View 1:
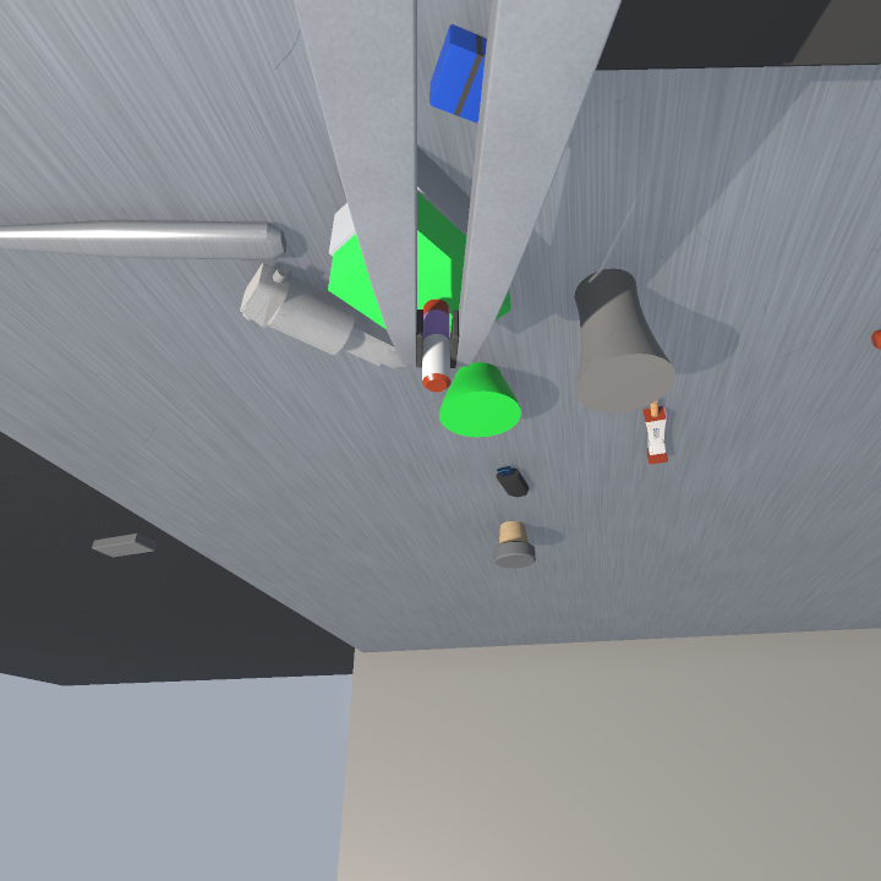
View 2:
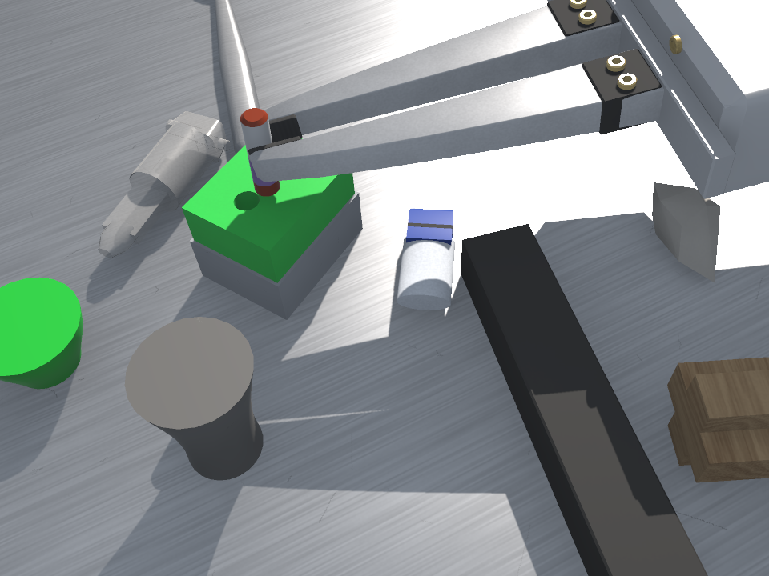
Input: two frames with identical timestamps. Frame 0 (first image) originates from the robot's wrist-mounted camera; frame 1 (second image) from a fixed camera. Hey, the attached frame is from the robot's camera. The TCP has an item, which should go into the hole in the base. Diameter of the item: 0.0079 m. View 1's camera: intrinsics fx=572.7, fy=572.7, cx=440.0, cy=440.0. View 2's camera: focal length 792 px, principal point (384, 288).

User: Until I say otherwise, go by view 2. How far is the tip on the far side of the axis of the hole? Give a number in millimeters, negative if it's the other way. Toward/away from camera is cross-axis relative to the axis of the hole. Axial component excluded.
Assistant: 0.8

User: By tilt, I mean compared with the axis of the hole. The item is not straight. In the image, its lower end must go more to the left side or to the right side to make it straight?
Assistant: right

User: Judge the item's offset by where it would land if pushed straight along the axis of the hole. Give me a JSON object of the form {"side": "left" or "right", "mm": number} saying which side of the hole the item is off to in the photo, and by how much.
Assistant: {"side": "right", "mm": 7.3}
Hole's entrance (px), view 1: (439, 318)
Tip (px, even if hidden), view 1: (436, 306)
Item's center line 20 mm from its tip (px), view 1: (436, 355)
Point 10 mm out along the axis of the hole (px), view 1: (439, 342)
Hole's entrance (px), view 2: (246, 200)
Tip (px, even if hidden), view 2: (267, 189)
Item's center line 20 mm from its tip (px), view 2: (258, 143)
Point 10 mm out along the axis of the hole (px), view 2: (240, 178)
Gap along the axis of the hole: 1.9 mm
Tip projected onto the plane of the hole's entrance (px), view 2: (268, 193)
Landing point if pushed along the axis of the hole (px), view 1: (436, 301)

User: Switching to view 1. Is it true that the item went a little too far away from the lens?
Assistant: No

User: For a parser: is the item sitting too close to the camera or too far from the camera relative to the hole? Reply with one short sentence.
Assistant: It is too close to the camera.
